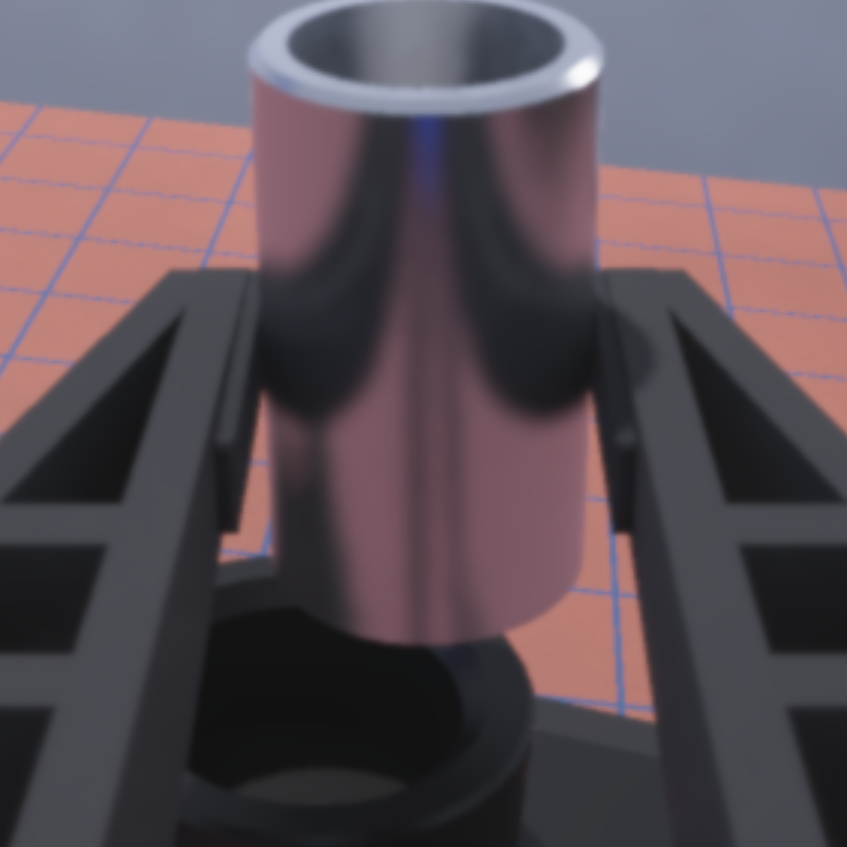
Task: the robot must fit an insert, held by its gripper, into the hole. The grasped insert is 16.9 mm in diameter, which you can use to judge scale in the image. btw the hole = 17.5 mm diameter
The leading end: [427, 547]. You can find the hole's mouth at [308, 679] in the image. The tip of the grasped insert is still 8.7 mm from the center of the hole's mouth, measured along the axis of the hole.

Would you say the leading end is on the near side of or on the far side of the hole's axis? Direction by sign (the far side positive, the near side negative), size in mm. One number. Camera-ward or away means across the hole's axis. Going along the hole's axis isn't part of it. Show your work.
Leading end at [427, 547], hole at [308, 679]
Gap along the axis ≈ 8.7 mm
Pushed straight in, it lands at [414, 677]
Its miss has a component of 10.6 px to the far side
Scale that way ≈ 11.14 px/mm
Offset = 10.6 / 11.14 = 1.0 mm
Answer: 1.0

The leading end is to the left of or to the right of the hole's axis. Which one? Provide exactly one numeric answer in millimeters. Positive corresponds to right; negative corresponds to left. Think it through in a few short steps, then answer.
Leading end at [427, 547], hole at [308, 679]
Gap along the axis ≈ 8.7 mm
Pushed straight in, it lands at [414, 677]
Its miss has a component of 104.9 px right
Scale that way ≈ 17.92 px/mm
Offset = 104.9 / 17.92 = 5.9 mm
Answer: 5.9

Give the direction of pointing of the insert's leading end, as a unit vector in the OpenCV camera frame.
[0.00, 0.90, 0.43]

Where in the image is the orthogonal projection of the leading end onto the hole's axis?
[318, 548]
